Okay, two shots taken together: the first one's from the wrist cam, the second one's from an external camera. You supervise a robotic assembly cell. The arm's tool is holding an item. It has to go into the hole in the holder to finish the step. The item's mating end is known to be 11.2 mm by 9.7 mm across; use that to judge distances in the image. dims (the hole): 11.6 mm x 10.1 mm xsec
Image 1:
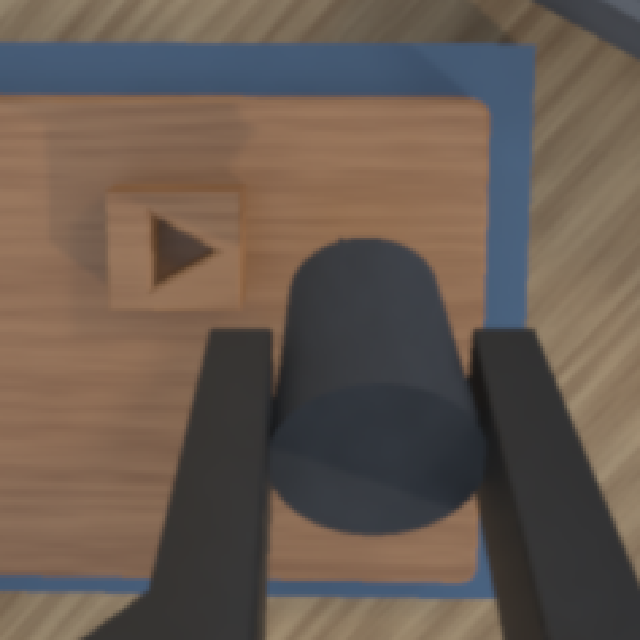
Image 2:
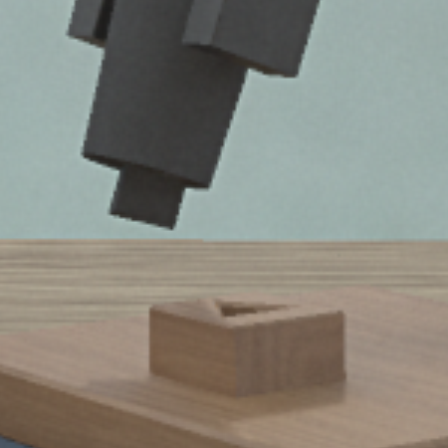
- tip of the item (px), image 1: (361, 267)
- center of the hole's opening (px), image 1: (172, 251)
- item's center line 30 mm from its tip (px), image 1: (372, 407)
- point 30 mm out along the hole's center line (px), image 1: (133, 300)
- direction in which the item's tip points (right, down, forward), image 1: [0.00, -0.48, 0.88]
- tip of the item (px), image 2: (132, 218)
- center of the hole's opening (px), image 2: (245, 308)
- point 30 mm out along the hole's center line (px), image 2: (242, 92)
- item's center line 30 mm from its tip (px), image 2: (185, 24)
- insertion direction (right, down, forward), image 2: [0.02, 1.00, 0.02]
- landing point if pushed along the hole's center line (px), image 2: (133, 280)
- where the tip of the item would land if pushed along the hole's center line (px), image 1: (359, 254)
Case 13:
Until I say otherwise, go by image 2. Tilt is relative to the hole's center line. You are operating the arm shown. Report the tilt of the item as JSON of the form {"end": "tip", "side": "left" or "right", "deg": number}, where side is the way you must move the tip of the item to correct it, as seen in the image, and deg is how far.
{"end": "tip", "side": "right", "deg": 16}
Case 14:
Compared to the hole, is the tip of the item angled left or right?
Left.
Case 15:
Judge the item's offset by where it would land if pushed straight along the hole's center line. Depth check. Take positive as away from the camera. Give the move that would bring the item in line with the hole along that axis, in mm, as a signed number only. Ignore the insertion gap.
-24
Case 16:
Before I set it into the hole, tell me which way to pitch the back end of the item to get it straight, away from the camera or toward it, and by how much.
Toward the camera by 13°
